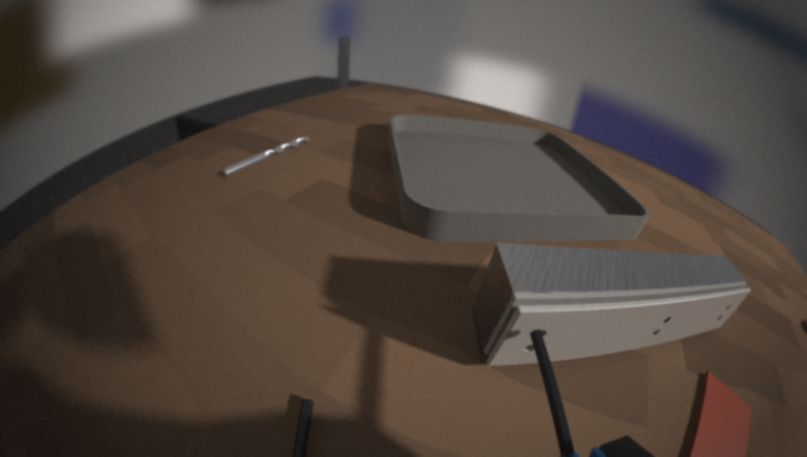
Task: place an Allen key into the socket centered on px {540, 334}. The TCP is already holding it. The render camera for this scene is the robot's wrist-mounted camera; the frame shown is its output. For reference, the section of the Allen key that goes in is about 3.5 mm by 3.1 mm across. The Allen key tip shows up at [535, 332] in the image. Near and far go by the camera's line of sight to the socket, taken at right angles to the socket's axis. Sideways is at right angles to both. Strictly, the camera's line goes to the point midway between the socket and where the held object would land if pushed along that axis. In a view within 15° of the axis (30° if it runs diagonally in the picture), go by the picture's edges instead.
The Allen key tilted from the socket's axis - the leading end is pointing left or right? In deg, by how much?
0.0°
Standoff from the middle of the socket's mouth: 1.8 mm
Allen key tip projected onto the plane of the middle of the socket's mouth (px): [533, 327]
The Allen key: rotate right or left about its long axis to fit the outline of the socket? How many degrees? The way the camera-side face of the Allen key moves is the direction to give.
Can't tell exactly from this view: somewhere between 13.0° left and 23.0° right. I'd look again from closer, or from another side.
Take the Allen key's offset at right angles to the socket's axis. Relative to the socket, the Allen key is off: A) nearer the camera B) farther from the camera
A
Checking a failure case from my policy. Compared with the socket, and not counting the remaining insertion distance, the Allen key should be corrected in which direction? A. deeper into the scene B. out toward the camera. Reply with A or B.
A
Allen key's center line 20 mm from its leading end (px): [555, 401]
